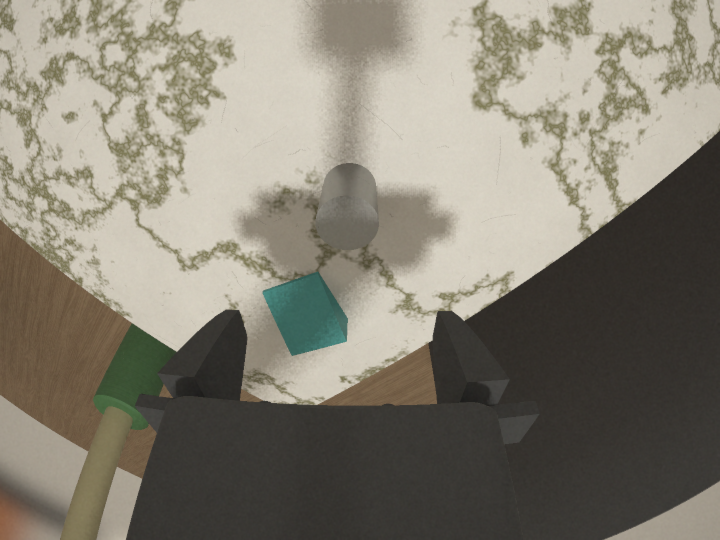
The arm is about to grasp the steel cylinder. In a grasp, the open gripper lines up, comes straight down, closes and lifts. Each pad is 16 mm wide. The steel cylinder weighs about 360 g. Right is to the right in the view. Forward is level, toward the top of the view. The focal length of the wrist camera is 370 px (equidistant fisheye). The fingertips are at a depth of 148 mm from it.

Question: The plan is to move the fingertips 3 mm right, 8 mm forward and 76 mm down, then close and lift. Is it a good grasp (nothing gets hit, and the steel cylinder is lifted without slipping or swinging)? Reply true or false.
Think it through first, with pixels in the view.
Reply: Open fingertips: [278, 215] and [420, 215]
Their height above the table: 44 mm
Way in: clear.
The fingers overlap it by 3 mm from their tips.
Width at the pads: 34 mm
Once gripped, the pads press on it head-on.
Weight: about 360 g
Center of mass: [348, 204], 4 mm horizontally from the middle of where it's gripped
The pads can hold that.
Answer: true

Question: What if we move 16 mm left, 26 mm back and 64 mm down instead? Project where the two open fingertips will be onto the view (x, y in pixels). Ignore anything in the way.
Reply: [252, 275] and [385, 275]

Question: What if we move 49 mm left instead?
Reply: [146, 318] and [315, 324]

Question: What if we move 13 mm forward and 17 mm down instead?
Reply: [246, 273] and [433, 273]

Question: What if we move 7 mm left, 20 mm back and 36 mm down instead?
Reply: [254, 299] and [406, 300]
